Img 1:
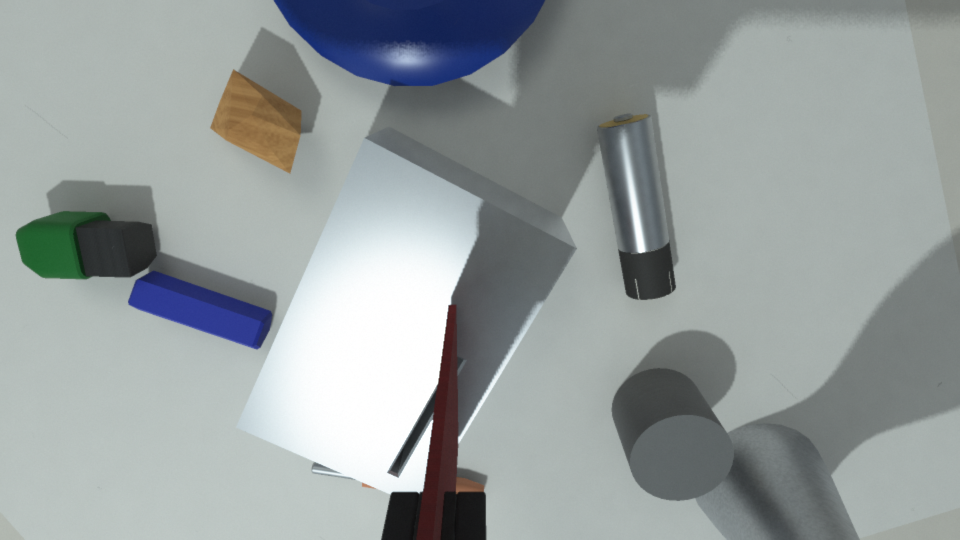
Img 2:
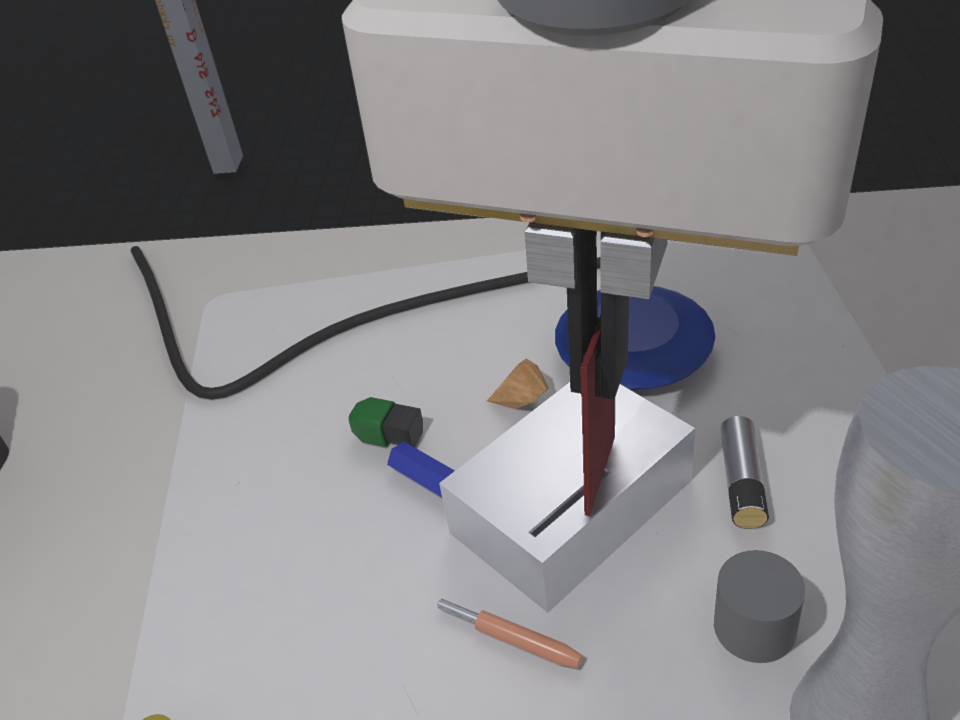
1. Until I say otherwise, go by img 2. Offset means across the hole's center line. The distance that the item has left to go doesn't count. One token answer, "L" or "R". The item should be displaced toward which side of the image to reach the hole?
L
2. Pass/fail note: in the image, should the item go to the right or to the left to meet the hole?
To the left
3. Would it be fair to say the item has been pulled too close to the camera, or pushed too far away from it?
pushed
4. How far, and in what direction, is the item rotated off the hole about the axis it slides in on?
28 degrees counterclockwise
